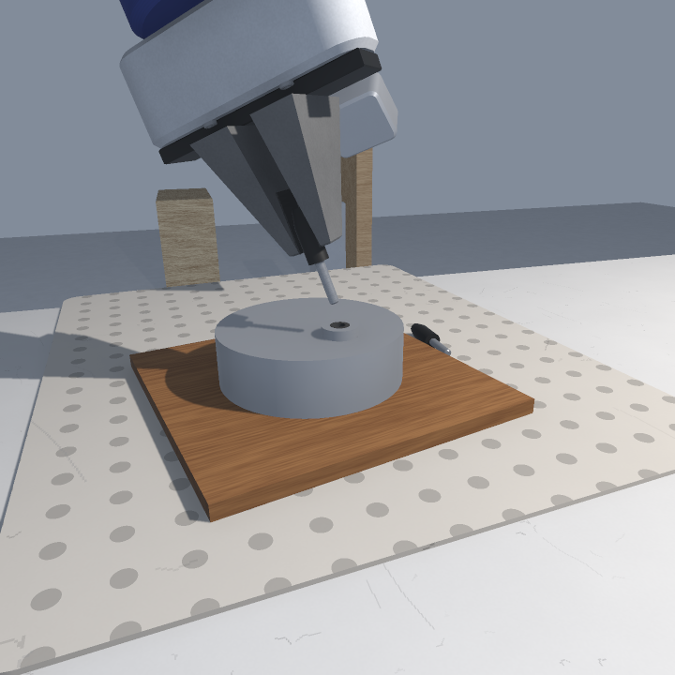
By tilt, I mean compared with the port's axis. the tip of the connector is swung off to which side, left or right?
right
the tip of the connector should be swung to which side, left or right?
left
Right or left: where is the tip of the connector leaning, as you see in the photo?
right
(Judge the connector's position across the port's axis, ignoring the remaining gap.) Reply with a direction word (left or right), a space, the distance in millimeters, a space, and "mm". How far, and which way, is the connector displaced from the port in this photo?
left 1.9 mm
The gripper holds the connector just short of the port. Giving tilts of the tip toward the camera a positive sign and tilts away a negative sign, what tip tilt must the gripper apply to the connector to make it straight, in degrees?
-6°
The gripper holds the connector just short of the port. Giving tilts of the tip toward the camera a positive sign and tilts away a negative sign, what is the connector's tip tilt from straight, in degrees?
+6°
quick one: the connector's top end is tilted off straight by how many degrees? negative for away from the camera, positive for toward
-6°
